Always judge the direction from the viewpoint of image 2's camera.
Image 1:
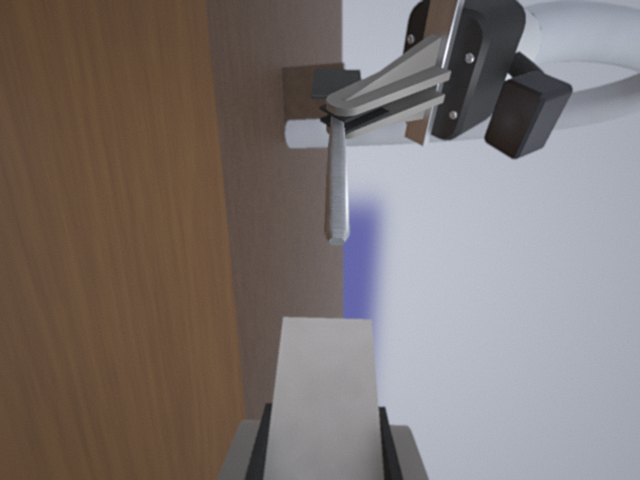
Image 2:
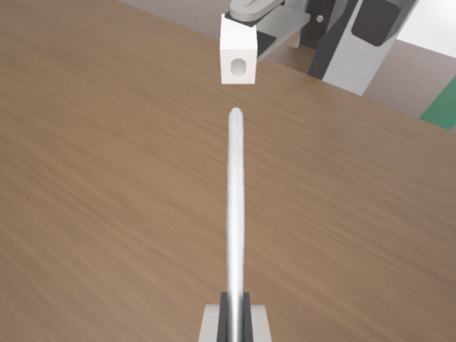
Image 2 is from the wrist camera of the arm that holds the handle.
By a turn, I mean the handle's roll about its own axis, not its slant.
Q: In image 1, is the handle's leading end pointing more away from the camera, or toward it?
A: toward
